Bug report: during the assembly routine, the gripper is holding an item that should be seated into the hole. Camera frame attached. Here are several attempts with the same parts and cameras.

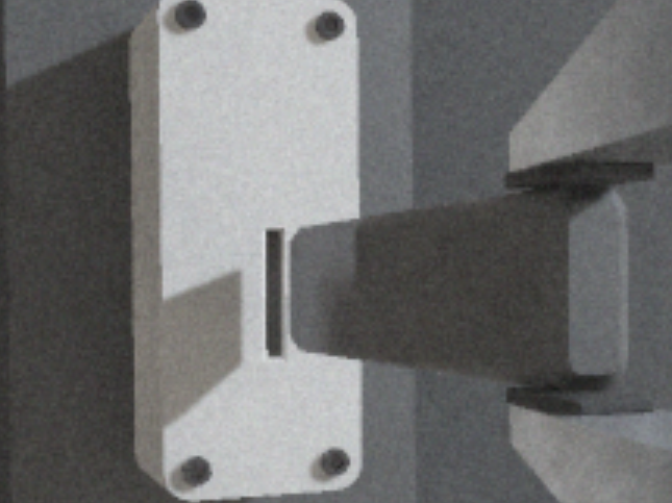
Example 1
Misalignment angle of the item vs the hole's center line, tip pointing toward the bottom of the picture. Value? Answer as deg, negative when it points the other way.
0
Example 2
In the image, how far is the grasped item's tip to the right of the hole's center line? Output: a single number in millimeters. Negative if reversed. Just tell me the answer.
1.8
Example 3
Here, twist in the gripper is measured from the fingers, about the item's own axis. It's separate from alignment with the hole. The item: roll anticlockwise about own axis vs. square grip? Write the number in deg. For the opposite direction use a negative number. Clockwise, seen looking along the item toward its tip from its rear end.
0
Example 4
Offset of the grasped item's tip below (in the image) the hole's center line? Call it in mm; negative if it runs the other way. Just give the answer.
-0.9
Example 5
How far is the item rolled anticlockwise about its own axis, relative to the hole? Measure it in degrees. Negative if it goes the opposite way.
0
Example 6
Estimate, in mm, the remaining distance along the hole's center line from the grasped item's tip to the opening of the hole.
Hard to tell from nearly end-on: about 0 to 17 mm. A side view would help.

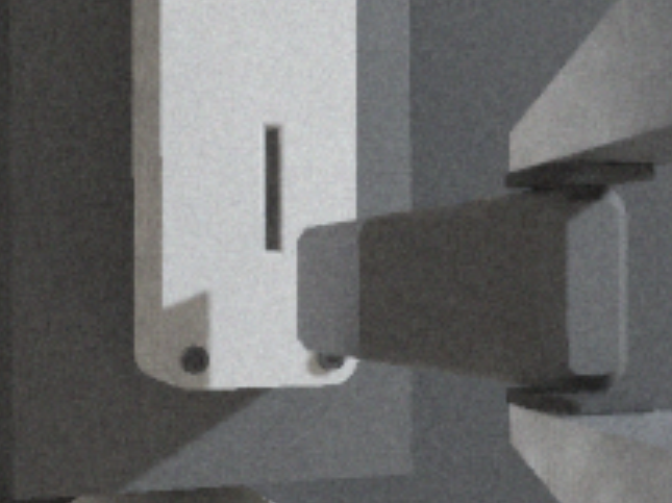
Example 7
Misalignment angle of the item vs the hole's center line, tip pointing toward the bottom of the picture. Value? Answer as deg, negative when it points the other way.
0
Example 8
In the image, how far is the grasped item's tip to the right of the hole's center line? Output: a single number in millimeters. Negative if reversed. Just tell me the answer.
2.4
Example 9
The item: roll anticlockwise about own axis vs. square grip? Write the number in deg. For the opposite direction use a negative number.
0
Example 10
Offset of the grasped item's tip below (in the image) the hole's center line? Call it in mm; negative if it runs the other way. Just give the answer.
19.0
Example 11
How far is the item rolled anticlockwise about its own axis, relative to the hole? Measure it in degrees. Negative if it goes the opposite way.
0
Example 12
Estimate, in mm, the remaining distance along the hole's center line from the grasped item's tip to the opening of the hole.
Hard to tell from nearly end-on: about 0 to 21 mm. A side view would help.

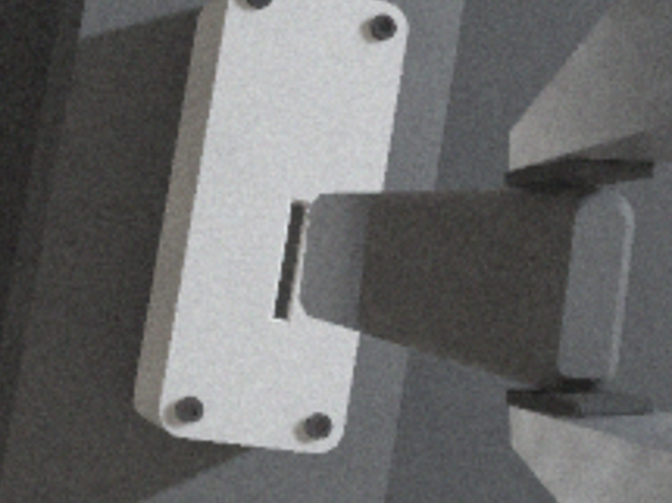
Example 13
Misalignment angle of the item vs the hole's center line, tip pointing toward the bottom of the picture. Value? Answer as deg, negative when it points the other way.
-3
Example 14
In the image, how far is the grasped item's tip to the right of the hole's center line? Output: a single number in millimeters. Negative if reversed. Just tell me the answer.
-2.8
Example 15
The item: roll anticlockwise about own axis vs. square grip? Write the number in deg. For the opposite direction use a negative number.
-6
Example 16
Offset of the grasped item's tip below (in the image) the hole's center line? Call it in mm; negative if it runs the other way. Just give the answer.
-0.9
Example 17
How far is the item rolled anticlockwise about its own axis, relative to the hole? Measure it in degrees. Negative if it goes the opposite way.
4
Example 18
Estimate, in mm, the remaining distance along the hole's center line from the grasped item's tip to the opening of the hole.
Hard to tell from nearly end-on: about 6 to 35 mm. A side view would help.

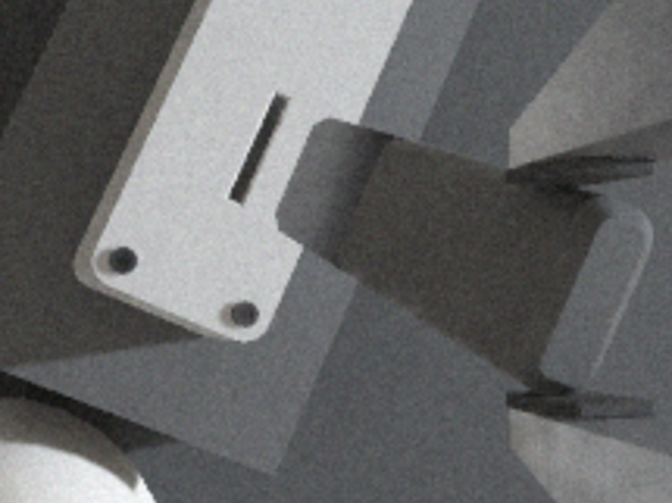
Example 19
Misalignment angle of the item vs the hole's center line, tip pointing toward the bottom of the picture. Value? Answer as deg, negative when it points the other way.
-11
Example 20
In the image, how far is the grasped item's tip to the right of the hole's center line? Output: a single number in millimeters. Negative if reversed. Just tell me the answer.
-0.6
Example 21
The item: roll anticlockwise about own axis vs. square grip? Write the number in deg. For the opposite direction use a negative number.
-21
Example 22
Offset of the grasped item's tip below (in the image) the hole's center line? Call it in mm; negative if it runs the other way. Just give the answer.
7.0
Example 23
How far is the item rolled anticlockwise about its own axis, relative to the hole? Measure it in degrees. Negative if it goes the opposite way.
3
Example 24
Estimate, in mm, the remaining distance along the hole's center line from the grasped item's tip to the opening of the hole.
Hard to tell from nearly end-on: about 15 to 44 mm. A side view would help.

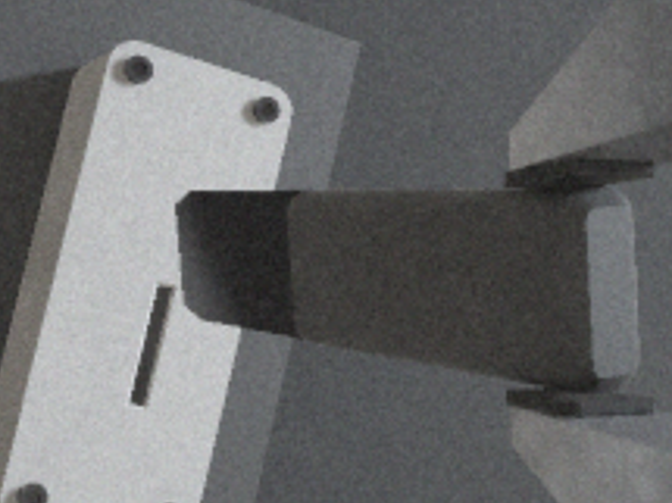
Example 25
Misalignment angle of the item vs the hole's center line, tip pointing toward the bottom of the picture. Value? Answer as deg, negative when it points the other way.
-2
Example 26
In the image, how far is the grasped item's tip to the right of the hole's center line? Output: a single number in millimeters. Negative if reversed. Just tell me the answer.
-1.2
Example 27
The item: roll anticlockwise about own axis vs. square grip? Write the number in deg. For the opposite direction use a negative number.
6
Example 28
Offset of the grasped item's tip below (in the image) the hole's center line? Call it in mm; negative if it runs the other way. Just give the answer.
-17.7
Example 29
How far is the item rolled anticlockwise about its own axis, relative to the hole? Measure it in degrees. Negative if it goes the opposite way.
19
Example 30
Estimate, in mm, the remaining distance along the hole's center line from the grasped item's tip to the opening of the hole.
Hard to tell from nearly end-on: about 11 to 39 mm. A side view would help.

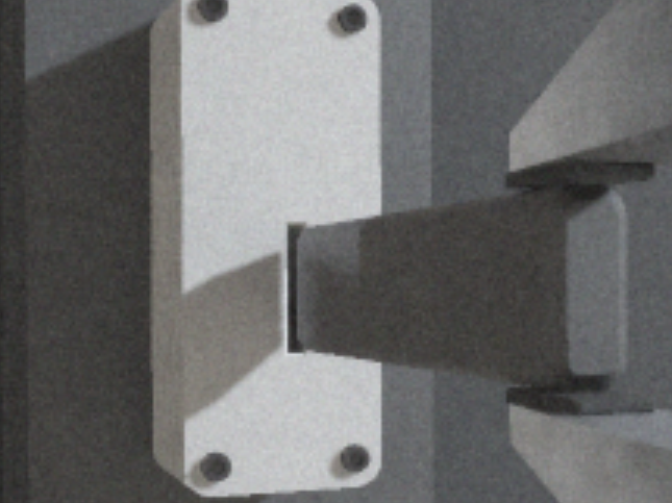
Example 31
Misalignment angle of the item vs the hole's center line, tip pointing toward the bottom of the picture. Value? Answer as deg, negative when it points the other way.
0
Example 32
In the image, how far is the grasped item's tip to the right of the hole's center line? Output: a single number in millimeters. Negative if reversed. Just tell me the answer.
0.0
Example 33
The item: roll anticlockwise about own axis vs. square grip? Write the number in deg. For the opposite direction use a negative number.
0
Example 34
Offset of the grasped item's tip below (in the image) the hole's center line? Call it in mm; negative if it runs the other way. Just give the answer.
0.0
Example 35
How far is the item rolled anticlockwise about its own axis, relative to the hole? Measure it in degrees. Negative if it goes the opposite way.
0
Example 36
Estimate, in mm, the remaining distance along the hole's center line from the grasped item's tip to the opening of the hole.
Hard to tell from nearly end-on: about 0 to 13 mm. A side view would help.
